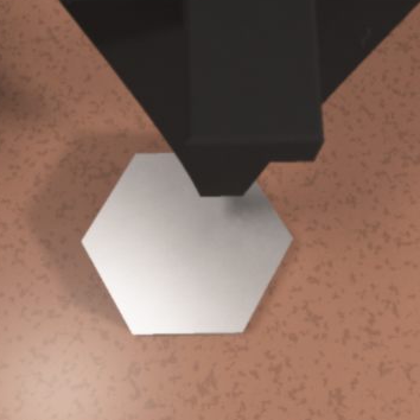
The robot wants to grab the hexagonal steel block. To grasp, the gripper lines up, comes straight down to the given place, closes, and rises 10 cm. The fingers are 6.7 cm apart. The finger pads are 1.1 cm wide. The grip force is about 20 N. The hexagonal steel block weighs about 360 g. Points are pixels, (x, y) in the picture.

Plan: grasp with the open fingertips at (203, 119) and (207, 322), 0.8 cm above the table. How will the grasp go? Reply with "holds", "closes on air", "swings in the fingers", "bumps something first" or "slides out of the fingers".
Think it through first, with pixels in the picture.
Way in: a finger hits the hexagonal steel block at (224, 321).
Answer: bumps something first
